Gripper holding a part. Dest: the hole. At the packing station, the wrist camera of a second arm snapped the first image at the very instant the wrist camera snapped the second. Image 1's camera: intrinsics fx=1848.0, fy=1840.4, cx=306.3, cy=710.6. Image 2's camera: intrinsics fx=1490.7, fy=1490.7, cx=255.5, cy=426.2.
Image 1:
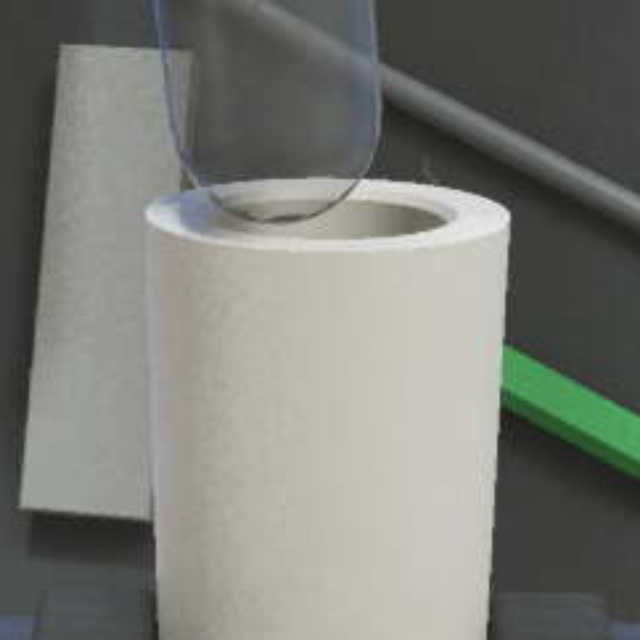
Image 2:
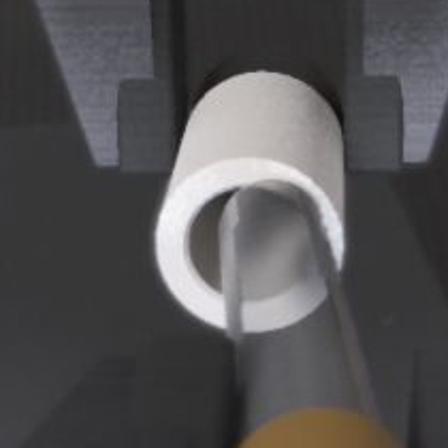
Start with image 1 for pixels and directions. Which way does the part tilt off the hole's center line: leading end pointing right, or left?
Right
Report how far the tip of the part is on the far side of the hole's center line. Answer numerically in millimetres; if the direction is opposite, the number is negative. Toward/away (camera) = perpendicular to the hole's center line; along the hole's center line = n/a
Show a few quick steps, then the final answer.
Image 1: leading end at [286, 219], hole at [327, 211]
Image 2: leading end at [268, 216], hole at [249, 247]
Let g be the gap along the axis, d the offset away from image 1's camera, and s the offset to the right in image 1
s ≈ -1.9 mm
In image 1 it looks -0.4 mm out along the axis: 0.98 g + 0.19 d = -0.4
In image 2 it looks -3.0 mm out along the axis: 0.39 g + 0.91 d + 0.16 s = -3.0
Solving: g = 0.2 mm, d = -3.0 mm
Answer: -3.0
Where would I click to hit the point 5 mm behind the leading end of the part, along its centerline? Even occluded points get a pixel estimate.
[275, 106]
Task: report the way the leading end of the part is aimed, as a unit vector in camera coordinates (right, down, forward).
[0.10, 0.87, 0.48]
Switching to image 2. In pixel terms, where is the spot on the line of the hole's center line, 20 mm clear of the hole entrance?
[235, 345]
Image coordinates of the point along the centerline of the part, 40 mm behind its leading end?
[304, 414]
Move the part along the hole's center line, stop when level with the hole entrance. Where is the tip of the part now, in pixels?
[268, 215]
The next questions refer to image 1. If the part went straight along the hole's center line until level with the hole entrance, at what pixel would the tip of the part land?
[286, 225]
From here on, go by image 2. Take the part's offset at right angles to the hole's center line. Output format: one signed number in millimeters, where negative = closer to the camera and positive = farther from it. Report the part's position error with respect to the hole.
-3.4
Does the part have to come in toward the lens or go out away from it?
out
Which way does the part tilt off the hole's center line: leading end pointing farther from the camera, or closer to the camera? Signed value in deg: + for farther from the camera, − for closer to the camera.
3
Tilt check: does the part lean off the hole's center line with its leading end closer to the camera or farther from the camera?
Farther
